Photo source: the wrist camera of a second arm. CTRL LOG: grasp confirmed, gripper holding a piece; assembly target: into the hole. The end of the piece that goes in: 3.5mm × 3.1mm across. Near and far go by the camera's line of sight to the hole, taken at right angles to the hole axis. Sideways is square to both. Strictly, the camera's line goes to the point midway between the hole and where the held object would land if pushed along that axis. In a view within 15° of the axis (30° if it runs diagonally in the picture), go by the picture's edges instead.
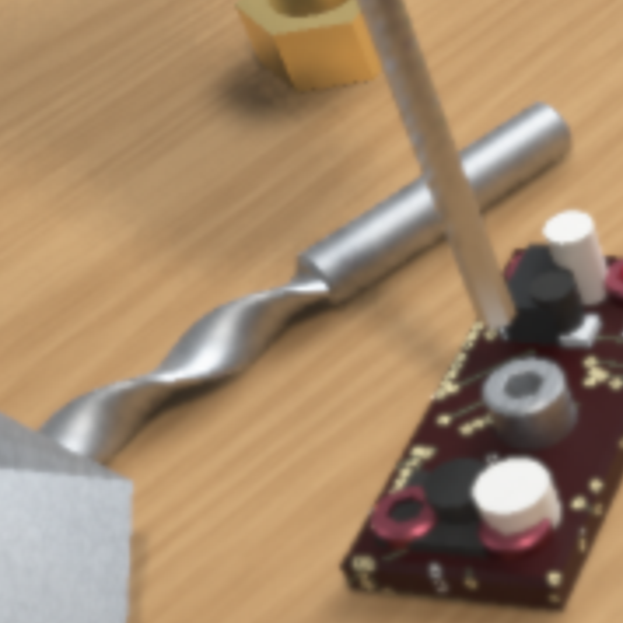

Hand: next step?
It's lined up and straight, so guide it straight in.
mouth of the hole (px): [522, 383]
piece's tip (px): [497, 318]
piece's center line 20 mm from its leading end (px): [433, 145]
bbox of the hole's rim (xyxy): [501, 369, 542, 398]
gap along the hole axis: 9 mm
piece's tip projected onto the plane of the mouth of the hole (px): [522, 384]
